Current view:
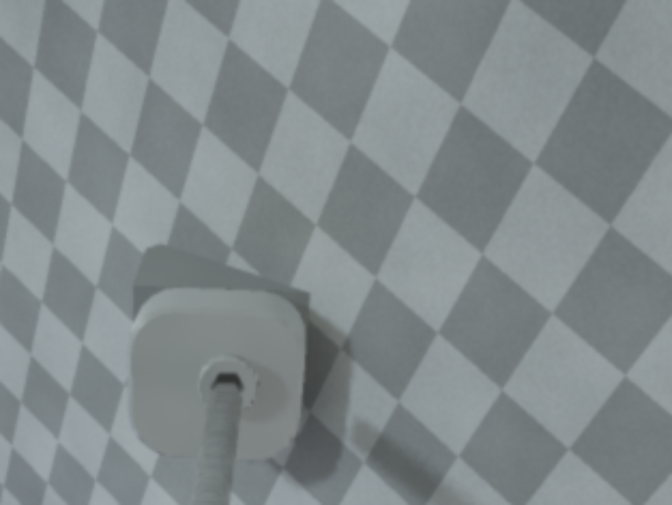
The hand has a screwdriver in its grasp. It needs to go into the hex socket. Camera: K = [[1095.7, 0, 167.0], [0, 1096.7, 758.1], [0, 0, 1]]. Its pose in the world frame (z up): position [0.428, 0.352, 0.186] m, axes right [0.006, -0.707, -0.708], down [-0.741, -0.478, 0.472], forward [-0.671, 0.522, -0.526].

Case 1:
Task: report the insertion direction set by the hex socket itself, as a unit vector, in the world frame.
[0.00, 0.63, -0.78]
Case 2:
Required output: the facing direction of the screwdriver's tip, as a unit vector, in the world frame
[0.00, 0.63, -0.78]
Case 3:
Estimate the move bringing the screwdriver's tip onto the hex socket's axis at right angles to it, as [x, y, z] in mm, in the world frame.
[0.0, 0.0, 0.0]
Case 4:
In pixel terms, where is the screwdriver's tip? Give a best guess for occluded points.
(226, 396)
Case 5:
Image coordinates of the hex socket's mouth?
(227, 387)
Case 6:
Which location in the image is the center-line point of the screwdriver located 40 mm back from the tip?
(211, 492)
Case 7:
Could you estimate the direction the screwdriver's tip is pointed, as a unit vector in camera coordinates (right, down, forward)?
[0.10, -0.67, 0.74]
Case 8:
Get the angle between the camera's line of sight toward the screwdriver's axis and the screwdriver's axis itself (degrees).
24°
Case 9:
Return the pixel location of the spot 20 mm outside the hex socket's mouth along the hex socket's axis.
(221, 430)
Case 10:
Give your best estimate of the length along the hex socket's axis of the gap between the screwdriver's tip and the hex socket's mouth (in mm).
4.3 mm
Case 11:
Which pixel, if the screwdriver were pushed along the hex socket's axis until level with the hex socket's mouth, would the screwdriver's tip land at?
(227, 387)
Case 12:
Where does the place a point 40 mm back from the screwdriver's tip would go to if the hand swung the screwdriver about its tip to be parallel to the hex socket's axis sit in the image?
(211, 492)
